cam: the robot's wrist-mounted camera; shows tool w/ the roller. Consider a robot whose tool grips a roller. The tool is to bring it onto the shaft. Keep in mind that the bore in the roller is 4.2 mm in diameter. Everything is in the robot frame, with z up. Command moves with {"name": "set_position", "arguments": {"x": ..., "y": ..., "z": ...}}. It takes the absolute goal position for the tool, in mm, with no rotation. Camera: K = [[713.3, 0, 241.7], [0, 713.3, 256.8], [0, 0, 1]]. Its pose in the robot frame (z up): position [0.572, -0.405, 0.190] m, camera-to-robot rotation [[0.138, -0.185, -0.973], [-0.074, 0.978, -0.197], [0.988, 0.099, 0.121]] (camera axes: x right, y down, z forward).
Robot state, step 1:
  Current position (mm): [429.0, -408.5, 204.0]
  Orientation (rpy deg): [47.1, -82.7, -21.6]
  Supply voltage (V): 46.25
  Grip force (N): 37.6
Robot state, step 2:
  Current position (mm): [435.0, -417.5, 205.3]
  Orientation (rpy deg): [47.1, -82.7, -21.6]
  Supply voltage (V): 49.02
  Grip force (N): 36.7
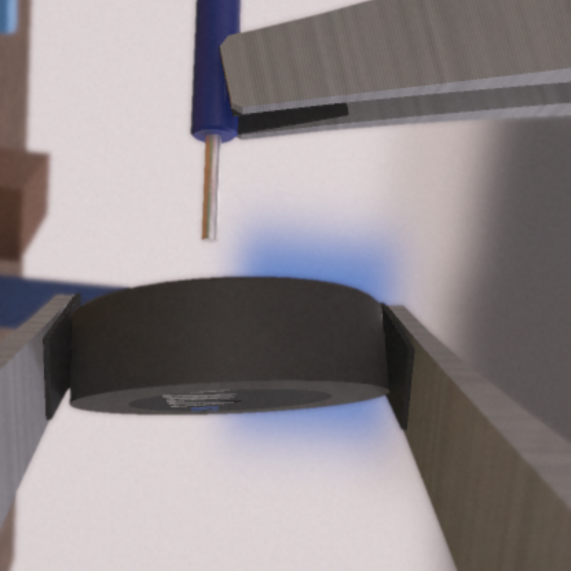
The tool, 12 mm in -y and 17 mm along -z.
{"name": "set_position", "arguments": {"x": 435.0, "y": -429.5, "z": 188.3}}
